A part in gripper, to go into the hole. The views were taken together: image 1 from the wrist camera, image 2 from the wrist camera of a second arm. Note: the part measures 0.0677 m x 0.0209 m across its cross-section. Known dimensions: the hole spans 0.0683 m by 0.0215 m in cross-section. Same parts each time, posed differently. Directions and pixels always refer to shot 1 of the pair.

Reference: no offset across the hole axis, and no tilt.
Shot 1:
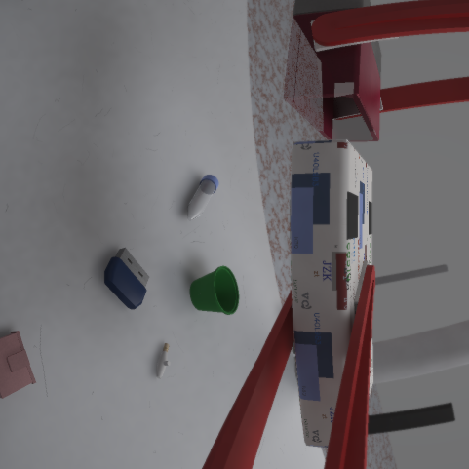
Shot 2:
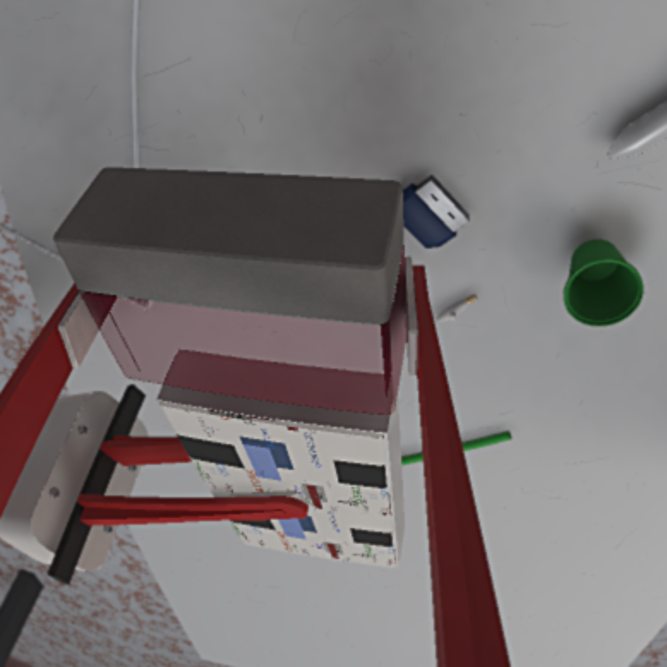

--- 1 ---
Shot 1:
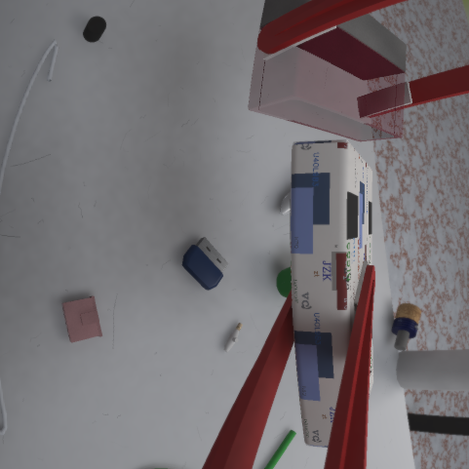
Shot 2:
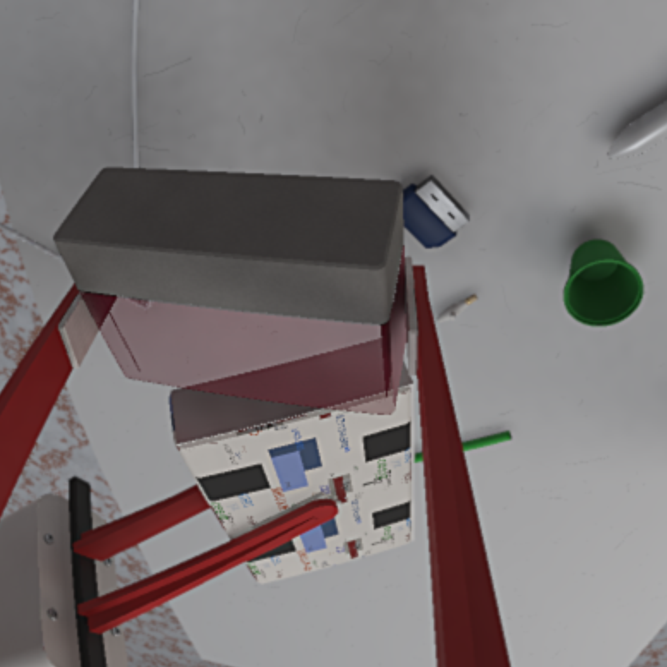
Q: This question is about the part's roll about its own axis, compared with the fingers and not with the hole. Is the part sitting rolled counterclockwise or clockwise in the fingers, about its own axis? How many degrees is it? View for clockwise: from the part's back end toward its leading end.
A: 0.0 deg
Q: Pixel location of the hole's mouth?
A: (334, 123)
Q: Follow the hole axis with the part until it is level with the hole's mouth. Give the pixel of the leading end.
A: (341, 125)

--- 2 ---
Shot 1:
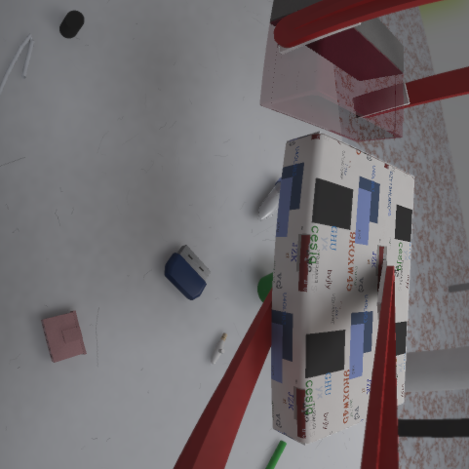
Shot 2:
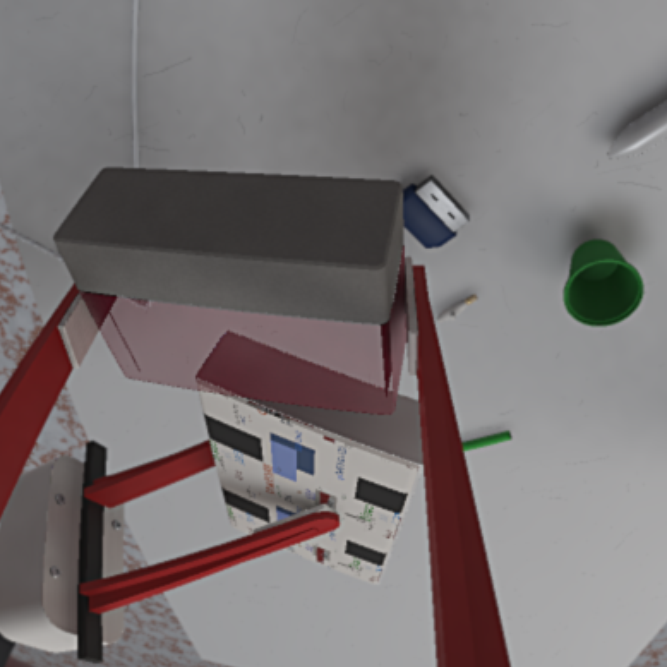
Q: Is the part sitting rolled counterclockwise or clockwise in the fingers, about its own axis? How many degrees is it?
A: 30.5 deg counterclockwise
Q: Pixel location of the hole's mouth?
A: (341, 122)
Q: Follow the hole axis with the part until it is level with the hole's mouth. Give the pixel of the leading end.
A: (357, 129)
